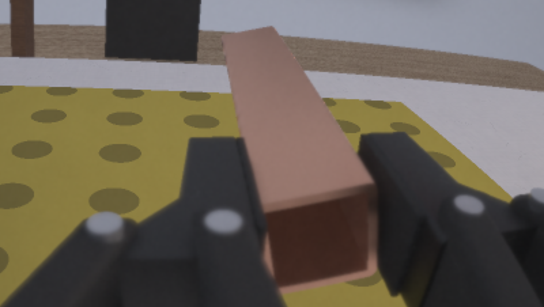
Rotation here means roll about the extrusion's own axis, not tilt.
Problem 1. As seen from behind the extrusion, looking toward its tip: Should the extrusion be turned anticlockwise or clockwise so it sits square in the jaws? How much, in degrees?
clockwise, 11.4 degrees

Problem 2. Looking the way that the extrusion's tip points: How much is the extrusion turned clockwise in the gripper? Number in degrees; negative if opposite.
-11.4
